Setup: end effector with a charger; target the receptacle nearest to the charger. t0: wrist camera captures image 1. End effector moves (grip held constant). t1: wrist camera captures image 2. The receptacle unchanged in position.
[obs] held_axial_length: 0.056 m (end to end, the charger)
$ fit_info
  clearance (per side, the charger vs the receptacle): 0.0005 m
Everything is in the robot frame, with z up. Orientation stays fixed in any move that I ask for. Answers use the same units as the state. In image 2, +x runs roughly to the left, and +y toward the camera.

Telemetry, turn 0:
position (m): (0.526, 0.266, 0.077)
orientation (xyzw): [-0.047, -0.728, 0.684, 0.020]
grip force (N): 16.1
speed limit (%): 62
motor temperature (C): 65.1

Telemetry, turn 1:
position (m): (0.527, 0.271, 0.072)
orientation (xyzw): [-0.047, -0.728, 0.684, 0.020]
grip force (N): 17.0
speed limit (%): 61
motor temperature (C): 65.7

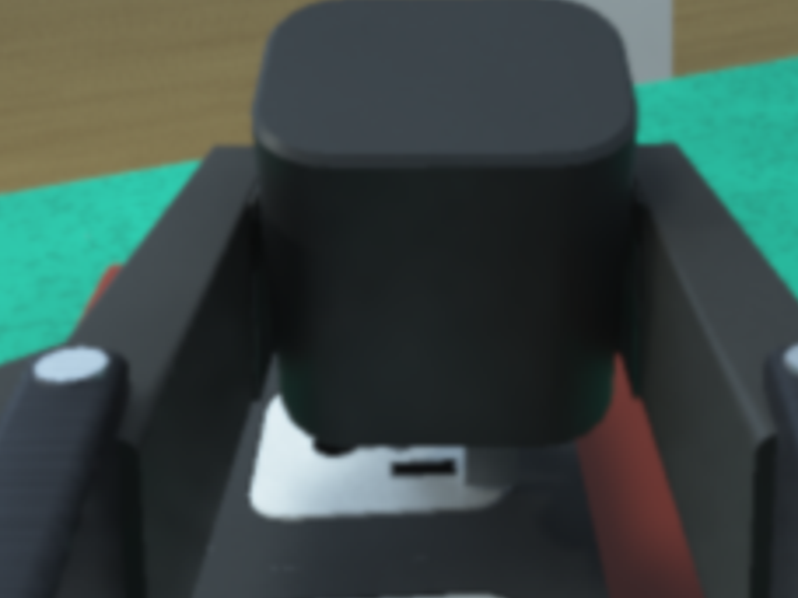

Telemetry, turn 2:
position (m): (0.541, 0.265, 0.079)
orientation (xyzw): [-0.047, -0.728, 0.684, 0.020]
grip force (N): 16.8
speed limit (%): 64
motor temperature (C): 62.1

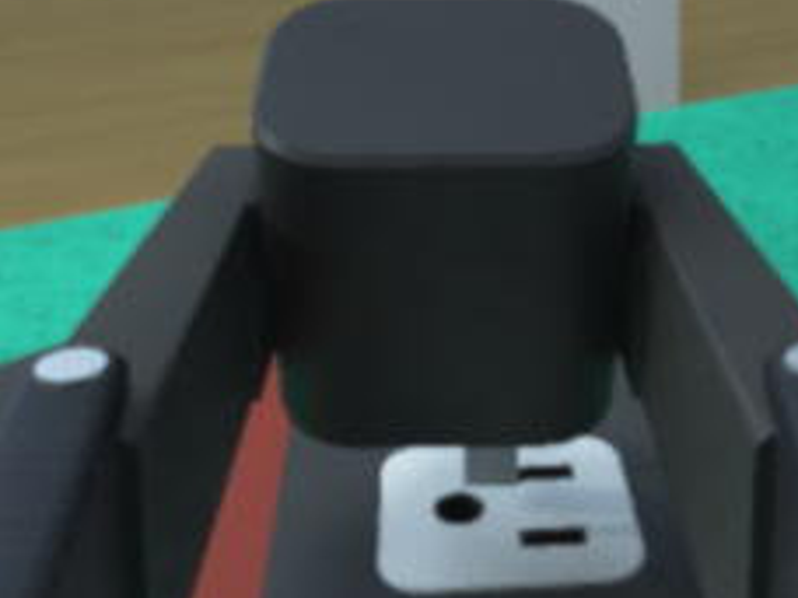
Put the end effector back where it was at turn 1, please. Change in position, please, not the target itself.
(-0.014, 0.006, -0.007)

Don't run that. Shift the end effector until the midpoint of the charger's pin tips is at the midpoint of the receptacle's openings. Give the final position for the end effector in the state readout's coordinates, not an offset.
(0.534, 0.266, 0.070)
